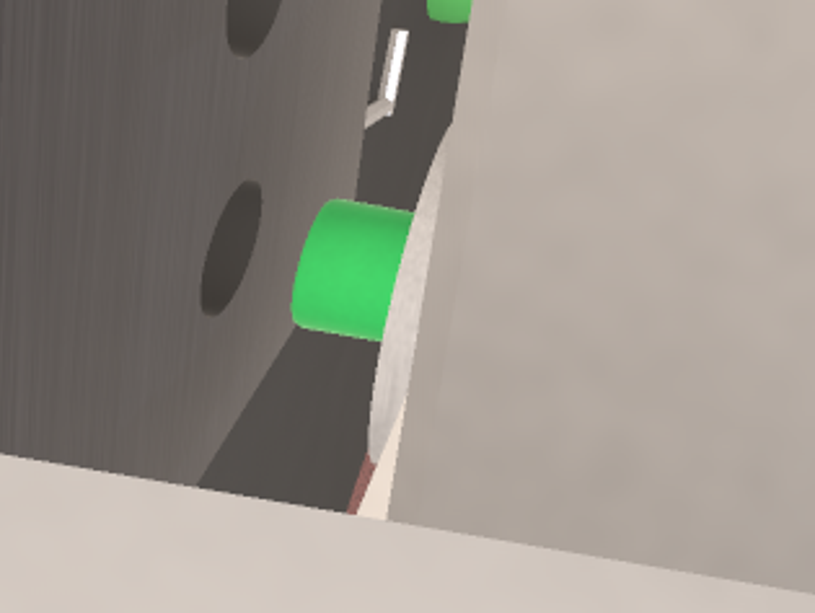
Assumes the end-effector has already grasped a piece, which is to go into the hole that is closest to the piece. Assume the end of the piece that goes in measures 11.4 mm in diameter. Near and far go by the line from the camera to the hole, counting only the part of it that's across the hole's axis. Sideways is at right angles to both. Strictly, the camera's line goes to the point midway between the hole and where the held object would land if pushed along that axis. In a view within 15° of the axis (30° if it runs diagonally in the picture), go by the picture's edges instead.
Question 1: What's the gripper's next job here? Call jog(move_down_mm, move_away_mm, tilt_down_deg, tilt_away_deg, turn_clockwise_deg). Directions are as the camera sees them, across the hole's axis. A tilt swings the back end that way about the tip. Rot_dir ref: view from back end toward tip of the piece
jog(0.1, -0.4, 0, 0, 0)
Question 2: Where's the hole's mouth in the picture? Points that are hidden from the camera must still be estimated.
(233, 246)
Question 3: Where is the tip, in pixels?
(315, 260)
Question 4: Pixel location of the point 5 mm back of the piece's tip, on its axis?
(369, 270)
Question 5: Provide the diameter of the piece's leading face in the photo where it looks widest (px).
127 px
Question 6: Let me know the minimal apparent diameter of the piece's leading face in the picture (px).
29 px
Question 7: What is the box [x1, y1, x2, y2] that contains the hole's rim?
[200, 178, 261, 318]
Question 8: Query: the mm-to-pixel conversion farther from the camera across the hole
3.6
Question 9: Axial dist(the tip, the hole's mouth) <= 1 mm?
no
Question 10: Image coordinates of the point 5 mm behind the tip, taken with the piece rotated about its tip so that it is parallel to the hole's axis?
(369, 270)
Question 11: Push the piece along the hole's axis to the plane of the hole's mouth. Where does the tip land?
(234, 246)
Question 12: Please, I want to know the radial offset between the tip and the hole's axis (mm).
0 mm
